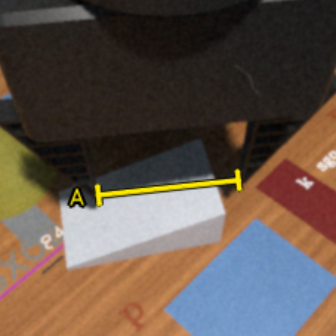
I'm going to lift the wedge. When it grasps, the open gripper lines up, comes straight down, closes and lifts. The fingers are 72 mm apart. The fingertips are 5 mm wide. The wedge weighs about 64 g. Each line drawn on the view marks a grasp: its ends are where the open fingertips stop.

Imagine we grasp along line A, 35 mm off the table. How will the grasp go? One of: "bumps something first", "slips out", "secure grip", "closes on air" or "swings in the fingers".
closes on air
